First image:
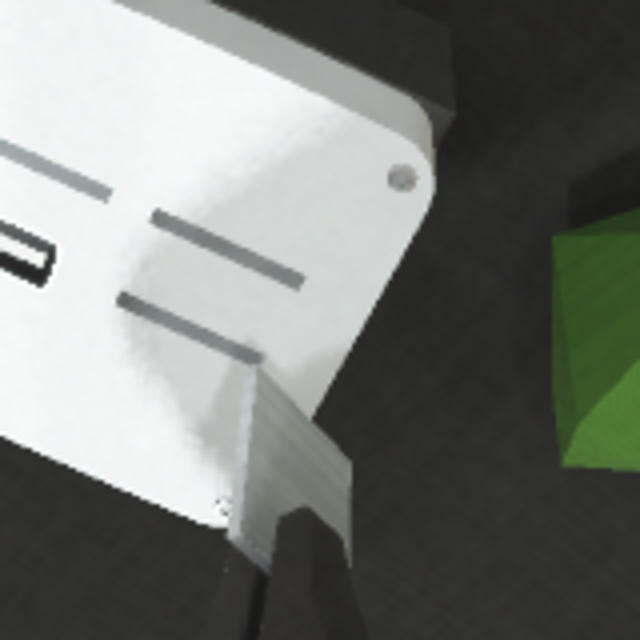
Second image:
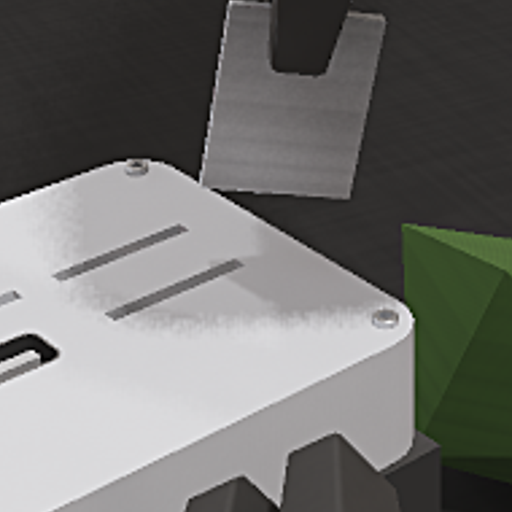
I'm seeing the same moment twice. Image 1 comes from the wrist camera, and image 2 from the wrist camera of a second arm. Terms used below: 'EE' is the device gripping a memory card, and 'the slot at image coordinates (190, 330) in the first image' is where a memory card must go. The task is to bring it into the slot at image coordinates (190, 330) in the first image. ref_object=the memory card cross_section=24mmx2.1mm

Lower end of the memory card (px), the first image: [300, 416]
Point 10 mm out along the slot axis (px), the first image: [176, 362]
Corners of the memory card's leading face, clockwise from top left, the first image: [245, 368], [257, 362], [351, 460], [339, 466]
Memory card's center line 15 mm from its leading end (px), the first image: [296, 490]
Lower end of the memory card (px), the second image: [274, 190]
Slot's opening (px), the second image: [176, 288]
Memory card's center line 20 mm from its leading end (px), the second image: [295, 80]
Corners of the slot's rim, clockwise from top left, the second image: [104, 313], [234, 258], [245, 265], [114, 321]
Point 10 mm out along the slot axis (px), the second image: [172, 233]
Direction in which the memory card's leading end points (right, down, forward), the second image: [-0.19, 0.85, 0.48]
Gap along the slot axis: 10 mm
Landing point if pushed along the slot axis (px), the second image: [277, 245]
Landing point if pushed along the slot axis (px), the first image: [307, 381]
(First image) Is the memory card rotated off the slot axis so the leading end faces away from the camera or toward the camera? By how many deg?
Toward, 9°
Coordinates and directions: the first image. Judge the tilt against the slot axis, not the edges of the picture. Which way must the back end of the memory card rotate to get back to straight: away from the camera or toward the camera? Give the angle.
Toward the camera, 9°
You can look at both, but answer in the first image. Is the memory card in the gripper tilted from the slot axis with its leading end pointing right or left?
Left
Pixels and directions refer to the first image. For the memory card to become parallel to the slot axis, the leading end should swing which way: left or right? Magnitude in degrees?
Right, 6°
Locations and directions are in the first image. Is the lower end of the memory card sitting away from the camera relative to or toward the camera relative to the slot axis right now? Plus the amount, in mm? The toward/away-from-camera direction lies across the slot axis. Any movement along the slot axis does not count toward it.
Away, 3 mm
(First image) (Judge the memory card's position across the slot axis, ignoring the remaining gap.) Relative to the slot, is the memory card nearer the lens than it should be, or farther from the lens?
Farther
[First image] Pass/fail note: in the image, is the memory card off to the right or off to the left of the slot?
Off to the right
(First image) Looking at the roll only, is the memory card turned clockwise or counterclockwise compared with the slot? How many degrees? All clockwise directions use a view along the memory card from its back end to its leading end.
Clockwise, 31°
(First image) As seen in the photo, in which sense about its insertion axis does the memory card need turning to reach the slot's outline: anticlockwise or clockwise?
anticlockwise
